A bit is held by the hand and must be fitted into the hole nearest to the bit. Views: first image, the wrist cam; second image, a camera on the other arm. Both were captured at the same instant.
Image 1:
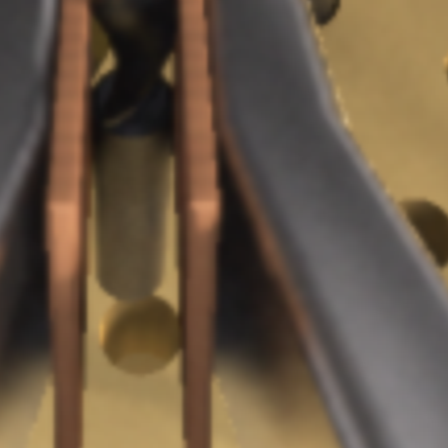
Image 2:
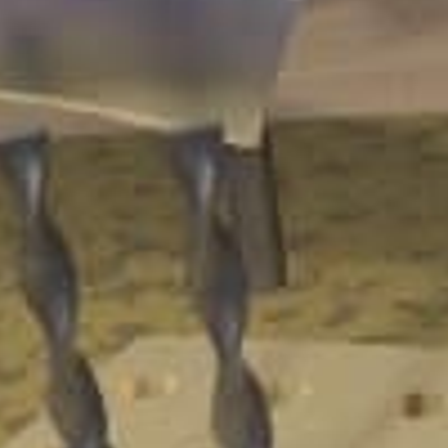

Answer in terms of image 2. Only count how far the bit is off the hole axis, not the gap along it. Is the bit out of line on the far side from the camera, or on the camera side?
On the far side from the camera, 1.0 mm.
